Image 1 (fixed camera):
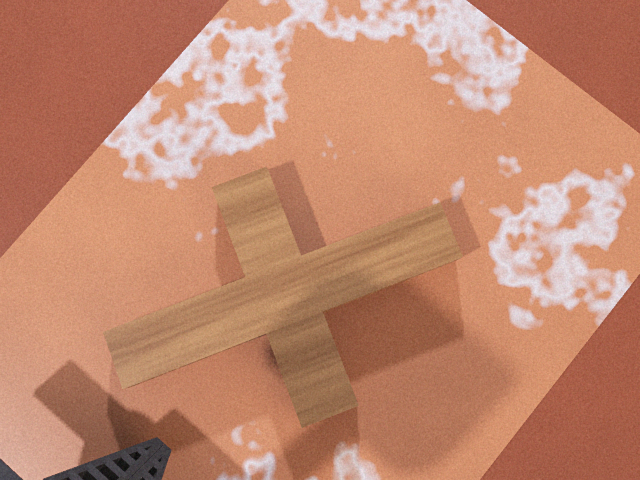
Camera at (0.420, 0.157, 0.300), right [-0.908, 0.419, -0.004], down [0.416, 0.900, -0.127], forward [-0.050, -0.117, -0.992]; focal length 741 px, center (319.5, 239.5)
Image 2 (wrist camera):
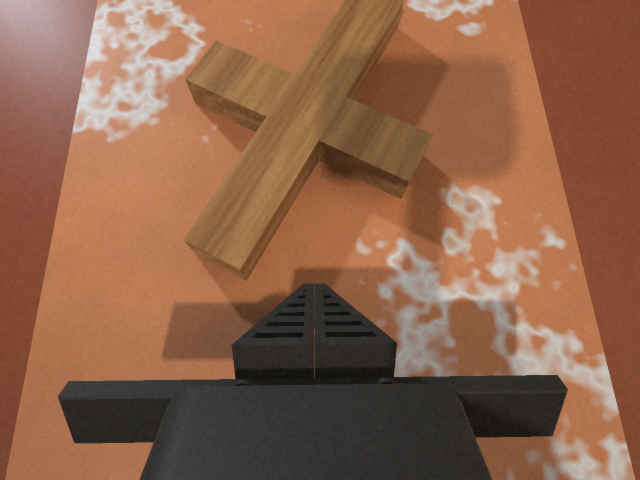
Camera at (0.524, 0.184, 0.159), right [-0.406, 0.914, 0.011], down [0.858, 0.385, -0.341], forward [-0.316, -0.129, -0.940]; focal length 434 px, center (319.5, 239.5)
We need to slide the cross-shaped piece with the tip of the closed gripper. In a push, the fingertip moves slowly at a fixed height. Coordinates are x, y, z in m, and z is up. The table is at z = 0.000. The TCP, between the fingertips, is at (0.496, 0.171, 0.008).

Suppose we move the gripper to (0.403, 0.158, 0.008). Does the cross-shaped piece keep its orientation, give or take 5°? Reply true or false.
false
